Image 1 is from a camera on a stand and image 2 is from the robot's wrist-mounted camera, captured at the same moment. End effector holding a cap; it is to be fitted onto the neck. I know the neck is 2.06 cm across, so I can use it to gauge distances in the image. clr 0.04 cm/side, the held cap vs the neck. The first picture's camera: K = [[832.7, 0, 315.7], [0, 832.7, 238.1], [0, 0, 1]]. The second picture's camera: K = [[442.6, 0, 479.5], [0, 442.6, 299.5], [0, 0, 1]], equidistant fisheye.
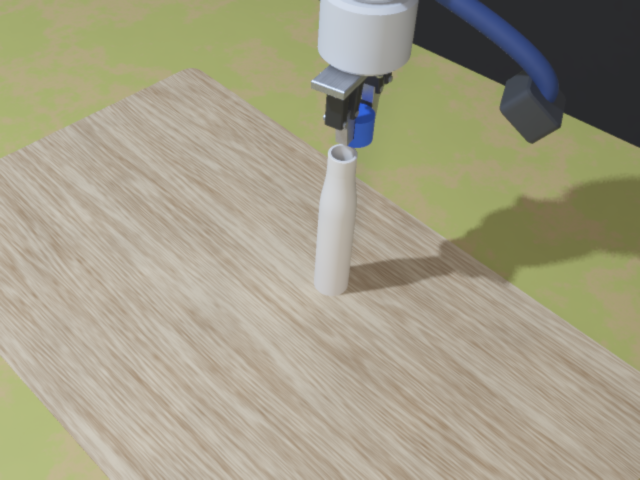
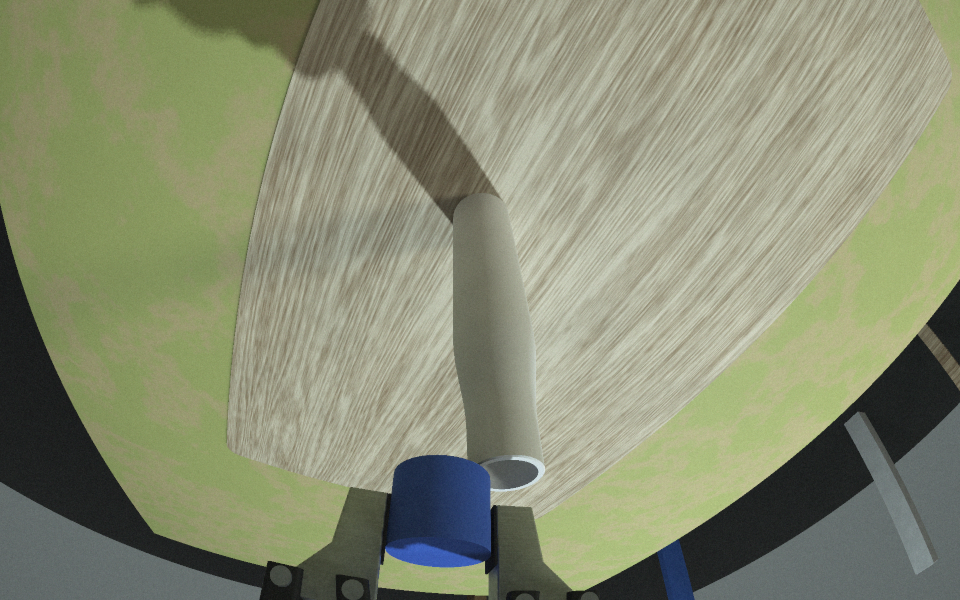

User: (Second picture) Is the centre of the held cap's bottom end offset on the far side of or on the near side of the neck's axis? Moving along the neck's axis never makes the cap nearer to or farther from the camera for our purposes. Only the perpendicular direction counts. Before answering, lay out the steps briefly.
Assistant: The second picture: leading end at (441, 477), neck at (506, 475)
The first picture: leading end at (355, 137), neck at (343, 153)
Let g be the gap along the axis, d the offset away from the second picture's camera, and s the offset to the right in the second picture
s ≈ -16.8 mm
In the second picture it looks -0.8 mm out along the axis: 0.88 g + 0.46 d + 0.04 s = -0.8
In the first picture it looks 7.7 mm across the axis (right is positive): -0.98 d - 0.22 s = 7.7
Solving: g = 2.0 mm, d = -4.1 mm
Answer: near side
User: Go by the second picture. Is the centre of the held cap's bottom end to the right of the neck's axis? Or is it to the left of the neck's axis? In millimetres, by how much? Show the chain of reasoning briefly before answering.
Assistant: Leading end at (441, 477), neck at (506, 475)
Gap along the axis ≈ 2.0 mm
Pushed straight on, it lands at (441, 470)
Its miss has a component of 64.7 px left
Scale that way ≈ 3.84 px/mm
Offset = 64.7 / 3.84 = 16.8 mm
Answer: left, 16.8 mm
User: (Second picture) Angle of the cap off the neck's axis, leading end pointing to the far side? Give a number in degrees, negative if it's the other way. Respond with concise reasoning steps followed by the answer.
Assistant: Leading end at (441, 477)
20 mm back along its center line: (438, 551)
If it were straight, that would be at (442, 550)
The difference has a component of 0.3 px to the far side
At about 1.35 px/mm, that's 0.3 / 1.35 = 0.2 mm
Its rear end leans asin(0.2 / 20) = 1° that way, so its leading end points to the near side
Answer: -1
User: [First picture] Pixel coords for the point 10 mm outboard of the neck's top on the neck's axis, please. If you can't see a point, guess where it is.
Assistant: (344, 142)
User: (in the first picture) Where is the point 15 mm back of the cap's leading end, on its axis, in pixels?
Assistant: (357, 120)
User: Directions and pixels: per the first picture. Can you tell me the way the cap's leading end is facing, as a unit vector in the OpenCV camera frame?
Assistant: [-0.05, 0.73, 0.69]
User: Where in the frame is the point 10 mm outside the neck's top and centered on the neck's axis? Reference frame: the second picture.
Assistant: (510, 509)
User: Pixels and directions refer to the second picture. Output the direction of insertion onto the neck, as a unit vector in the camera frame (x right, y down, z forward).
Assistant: [-0.05, -0.63, 0.77]
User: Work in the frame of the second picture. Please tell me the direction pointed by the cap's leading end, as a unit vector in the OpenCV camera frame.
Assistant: [0.00, -0.64, 0.77]
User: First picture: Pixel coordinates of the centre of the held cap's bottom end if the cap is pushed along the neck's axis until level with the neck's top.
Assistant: (355, 139)
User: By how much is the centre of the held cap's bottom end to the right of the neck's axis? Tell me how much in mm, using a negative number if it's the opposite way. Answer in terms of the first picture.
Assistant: +7.6
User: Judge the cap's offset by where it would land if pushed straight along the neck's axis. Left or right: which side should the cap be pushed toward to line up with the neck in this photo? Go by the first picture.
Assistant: left
